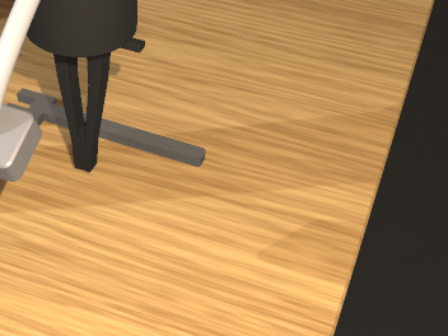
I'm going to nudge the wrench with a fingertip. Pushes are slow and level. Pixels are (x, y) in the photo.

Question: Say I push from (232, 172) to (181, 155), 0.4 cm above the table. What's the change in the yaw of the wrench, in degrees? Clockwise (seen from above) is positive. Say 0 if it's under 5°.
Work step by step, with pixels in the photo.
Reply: In the photo, it goes mostly left.
The center of mass is at (95, 126).
The push's line passes through the center of mass.
Pushing left, through the center of mass, slides it with almost no turn.
Answer: 0
